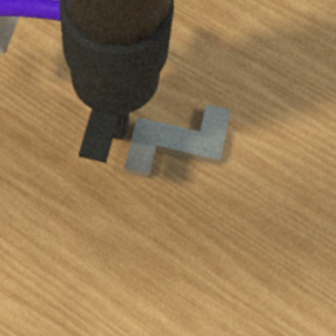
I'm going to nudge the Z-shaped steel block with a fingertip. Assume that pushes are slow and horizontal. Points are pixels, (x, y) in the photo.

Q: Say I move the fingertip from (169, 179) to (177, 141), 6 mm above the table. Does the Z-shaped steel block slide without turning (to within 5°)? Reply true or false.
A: true
